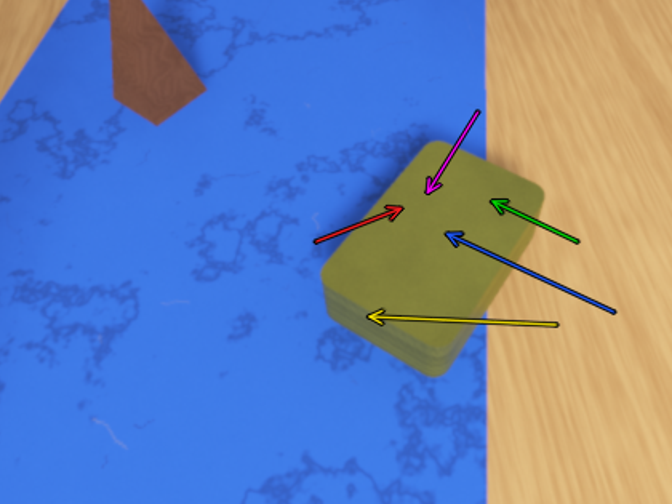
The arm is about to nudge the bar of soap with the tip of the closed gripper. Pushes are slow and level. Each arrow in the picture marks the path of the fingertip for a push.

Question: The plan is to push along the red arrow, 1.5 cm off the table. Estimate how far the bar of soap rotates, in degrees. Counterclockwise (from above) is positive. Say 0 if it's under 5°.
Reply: -15
